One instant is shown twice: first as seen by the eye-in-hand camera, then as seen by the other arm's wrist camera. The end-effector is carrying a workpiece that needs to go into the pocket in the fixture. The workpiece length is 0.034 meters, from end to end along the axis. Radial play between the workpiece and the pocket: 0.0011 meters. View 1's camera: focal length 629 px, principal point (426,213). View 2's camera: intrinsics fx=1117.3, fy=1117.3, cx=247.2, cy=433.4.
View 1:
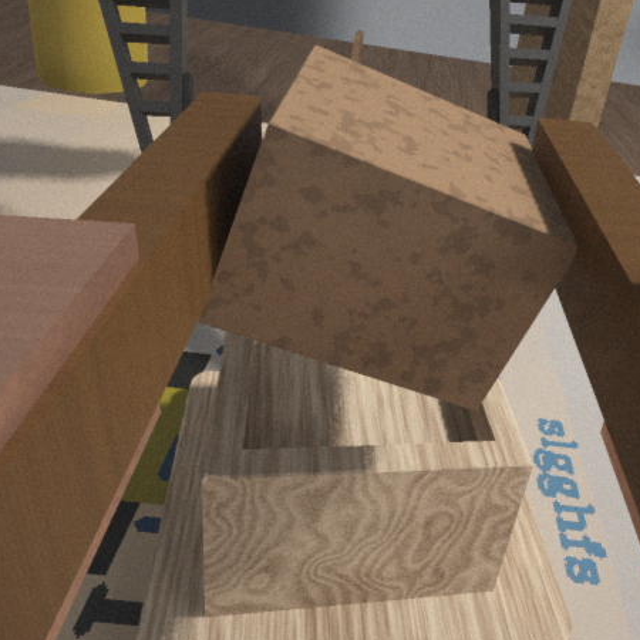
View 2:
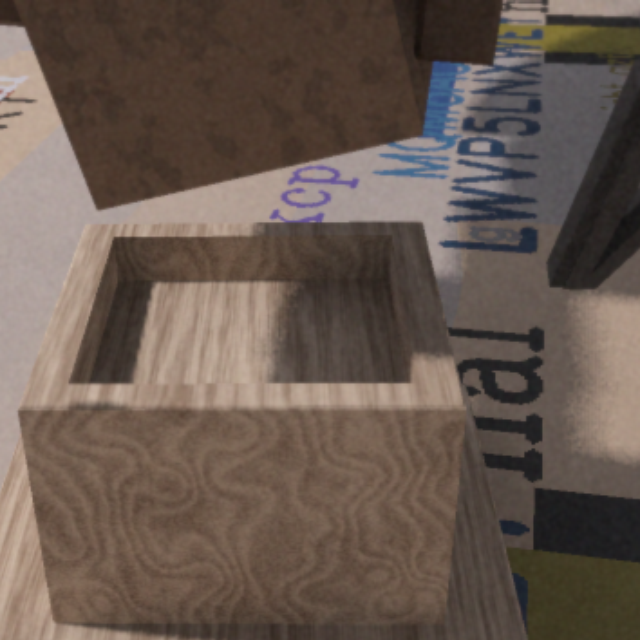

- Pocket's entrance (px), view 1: (362,359)
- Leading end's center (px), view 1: (354,287)
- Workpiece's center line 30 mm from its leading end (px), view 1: (418,152)
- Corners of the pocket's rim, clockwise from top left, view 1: (256,293), (446,297), (495,440), (241,449)
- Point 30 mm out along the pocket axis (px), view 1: (377,244)
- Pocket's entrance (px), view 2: (247,301)
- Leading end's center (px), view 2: (279,117)
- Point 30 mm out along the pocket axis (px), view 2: (242,113)
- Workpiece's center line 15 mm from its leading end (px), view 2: (250,18)
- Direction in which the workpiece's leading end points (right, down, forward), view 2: [0.29, 0.81, 0.51]
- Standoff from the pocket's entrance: 26 mm
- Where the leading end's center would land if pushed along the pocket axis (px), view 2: (280,273)
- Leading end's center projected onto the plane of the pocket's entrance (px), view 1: (342,390)
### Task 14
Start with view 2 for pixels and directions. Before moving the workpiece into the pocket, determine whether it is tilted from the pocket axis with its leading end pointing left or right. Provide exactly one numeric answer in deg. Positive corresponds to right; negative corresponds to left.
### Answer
+16
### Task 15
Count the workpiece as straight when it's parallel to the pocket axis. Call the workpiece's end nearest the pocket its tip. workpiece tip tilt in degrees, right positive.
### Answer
16
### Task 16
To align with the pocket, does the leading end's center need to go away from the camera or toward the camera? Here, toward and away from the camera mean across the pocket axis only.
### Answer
Toward
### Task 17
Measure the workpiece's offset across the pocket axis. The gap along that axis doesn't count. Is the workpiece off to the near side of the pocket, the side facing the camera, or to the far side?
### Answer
far
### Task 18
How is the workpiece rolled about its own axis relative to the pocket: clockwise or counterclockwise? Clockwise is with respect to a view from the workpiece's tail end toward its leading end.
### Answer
Clockwise
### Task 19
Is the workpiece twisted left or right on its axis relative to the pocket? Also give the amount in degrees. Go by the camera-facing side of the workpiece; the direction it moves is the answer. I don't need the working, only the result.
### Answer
Left, 8°
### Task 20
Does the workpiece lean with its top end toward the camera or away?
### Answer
away
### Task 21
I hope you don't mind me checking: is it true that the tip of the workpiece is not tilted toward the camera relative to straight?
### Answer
No
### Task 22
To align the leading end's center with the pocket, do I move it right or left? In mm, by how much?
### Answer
Left, 5 mm
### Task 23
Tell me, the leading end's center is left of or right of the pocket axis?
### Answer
Right
